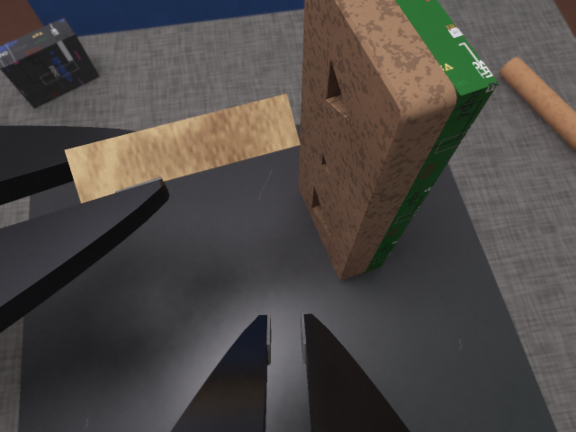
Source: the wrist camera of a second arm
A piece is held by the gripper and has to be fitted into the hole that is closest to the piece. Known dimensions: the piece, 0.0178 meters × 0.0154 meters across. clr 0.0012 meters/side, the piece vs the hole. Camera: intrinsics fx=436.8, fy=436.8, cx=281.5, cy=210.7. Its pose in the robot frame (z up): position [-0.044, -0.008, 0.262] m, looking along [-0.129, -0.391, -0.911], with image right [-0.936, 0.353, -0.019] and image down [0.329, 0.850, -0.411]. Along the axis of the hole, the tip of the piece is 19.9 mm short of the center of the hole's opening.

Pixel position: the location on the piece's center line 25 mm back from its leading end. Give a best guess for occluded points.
[222, 139]
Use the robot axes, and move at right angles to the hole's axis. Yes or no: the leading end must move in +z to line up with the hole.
No
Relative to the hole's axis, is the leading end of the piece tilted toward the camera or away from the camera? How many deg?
Toward, 2°
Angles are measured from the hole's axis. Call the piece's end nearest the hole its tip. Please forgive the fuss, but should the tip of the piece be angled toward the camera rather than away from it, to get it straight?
No
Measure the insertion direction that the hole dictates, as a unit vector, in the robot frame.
[-1.00, 0.00, 0.00]
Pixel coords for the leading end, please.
[291, 121]
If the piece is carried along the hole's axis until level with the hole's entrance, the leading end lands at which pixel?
[343, 104]
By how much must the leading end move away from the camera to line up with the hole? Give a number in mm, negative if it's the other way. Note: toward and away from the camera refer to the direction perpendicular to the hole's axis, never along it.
5.4
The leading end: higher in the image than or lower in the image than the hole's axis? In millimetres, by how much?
Lower, 4.8 mm
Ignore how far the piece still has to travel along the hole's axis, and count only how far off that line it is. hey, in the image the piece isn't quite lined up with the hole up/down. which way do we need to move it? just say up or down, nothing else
up
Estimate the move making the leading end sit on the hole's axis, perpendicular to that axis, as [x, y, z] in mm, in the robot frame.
[0.0, -7.1, -1.7]
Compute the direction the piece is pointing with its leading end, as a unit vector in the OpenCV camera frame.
[0.96, -0.27, 0.11]
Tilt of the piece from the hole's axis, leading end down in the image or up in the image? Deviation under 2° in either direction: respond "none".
Down
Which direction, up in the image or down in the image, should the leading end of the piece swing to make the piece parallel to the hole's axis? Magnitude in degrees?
Up, 3°
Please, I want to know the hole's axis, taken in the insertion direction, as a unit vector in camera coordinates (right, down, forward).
[0.94, -0.33, 0.13]
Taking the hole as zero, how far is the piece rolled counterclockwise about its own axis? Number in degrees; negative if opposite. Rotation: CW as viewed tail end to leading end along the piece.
1
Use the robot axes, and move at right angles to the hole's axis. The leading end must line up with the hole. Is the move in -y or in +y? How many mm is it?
-y, 7.1 mm
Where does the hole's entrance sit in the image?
[334, 93]
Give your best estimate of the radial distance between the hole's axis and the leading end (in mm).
7.3 mm
